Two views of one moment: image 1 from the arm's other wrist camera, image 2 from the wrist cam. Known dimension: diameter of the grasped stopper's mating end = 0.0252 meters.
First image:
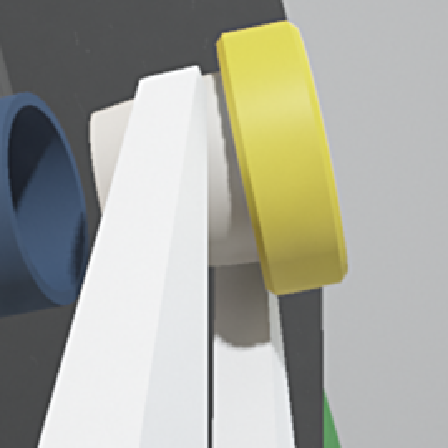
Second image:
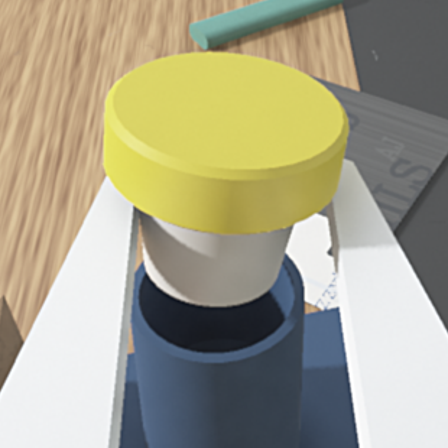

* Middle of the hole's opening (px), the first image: (48, 197)
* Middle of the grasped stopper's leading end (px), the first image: (110, 191)
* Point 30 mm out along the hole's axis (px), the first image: (260, 151)
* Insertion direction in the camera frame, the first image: [-0.96, 0.22, 0.18]
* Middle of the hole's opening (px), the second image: (216, 290)
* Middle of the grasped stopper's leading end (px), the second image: (212, 259)
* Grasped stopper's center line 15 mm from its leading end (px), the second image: (220, 182)
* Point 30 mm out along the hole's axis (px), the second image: (210, 150)
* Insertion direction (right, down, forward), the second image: [0.00, 0.81, 0.58]
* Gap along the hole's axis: 9.3 mm
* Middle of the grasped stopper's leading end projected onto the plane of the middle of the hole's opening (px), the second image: (214, 299)
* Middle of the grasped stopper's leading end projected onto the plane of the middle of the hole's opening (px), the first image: (45, 205)

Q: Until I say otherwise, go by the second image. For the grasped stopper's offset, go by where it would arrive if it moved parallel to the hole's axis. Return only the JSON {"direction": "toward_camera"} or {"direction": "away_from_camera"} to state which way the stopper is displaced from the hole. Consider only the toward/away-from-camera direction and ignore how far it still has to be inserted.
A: {"direction": "toward_camera"}

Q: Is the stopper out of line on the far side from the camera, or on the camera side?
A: On the camera side, 2.0 mm.

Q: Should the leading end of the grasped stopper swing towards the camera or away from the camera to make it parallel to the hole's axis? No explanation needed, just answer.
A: Away

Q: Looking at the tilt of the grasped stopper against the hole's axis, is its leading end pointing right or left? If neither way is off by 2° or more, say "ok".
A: Left

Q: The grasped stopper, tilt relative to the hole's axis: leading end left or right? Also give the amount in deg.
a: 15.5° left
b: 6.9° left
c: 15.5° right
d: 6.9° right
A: b

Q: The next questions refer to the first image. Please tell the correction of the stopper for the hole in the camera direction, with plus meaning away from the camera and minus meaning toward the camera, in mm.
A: +1.7 mm

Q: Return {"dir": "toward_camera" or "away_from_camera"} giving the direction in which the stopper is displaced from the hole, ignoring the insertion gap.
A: {"dir": "toward_camera"}
